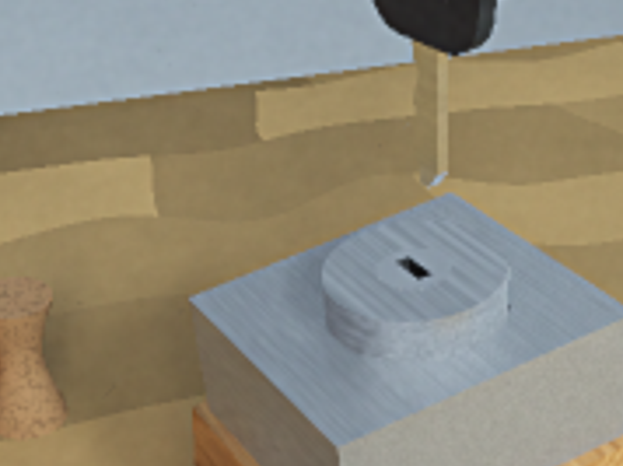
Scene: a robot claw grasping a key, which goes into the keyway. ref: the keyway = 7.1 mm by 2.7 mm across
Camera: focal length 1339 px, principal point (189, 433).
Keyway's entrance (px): (413, 268)
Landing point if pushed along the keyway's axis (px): (432, 259)
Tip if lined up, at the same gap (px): (409, 192)
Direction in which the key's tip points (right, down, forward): [0.11, 0.80, 0.60]
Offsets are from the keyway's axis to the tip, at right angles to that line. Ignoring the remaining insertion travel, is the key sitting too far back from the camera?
Yes.
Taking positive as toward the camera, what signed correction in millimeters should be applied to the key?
+2.3 mm
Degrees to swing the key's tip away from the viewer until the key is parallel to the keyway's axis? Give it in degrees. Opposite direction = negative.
3
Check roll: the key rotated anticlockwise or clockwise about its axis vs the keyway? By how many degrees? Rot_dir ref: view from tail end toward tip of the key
Unclear from this view: probably between 20° clockwise and 19° anticlockwise. A closer look or another angle would help.
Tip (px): (429, 183)
